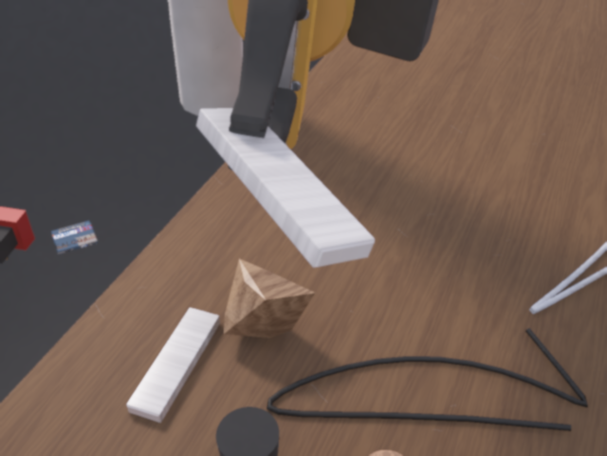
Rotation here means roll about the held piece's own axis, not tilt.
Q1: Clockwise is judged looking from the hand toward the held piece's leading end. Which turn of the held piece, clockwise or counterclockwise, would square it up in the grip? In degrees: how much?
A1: Clockwise, 12 degrees
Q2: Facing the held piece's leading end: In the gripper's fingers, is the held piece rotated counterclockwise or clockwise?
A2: Clockwise
